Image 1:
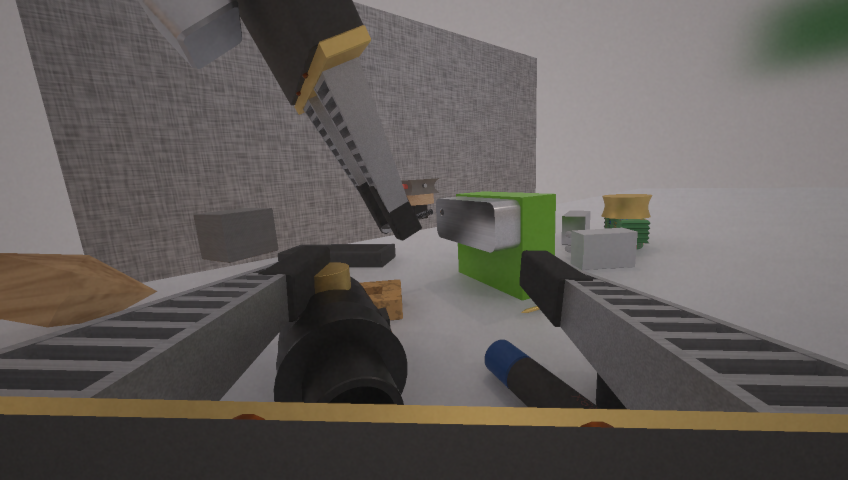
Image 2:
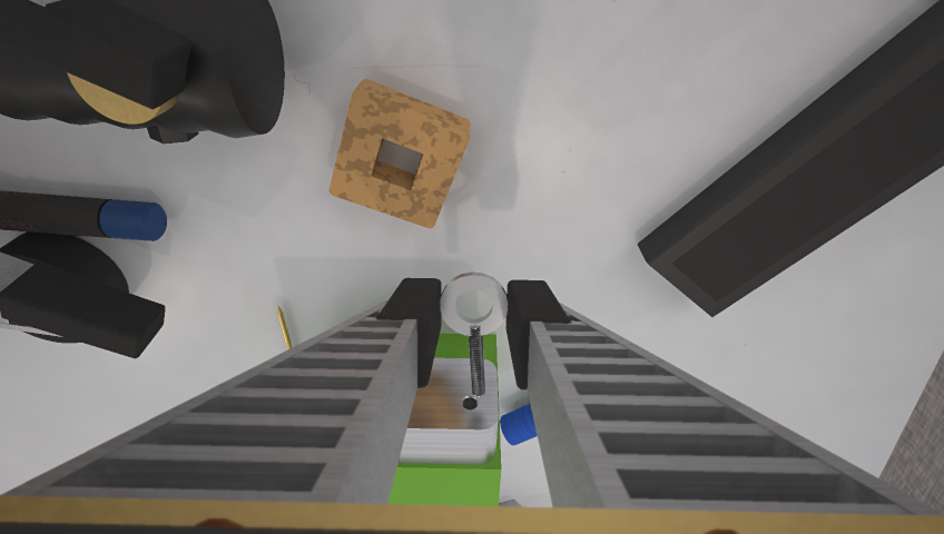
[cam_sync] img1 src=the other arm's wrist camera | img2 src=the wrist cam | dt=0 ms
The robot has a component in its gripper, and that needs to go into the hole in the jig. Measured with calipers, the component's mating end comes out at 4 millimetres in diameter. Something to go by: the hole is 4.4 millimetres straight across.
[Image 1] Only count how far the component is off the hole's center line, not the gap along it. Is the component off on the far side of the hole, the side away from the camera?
Yes
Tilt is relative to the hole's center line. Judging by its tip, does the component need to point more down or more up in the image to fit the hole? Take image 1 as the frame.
down
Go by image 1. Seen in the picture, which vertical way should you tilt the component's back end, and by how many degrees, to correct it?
Up, 14°
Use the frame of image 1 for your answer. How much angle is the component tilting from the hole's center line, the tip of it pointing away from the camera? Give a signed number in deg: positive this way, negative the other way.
2
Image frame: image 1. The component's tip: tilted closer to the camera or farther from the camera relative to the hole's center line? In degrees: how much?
farther, 2°
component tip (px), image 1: (431,211)
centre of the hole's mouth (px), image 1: (442,212)
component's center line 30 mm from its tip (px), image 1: (392,227)
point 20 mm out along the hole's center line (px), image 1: (414,215)
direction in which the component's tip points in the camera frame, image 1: [0.83, -0.36, 0.42]
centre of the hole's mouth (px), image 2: (469,402)
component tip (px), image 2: (478,392)
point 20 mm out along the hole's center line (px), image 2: (470,354)
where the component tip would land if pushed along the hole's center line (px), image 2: (478,406)
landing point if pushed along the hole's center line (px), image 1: (440,210)
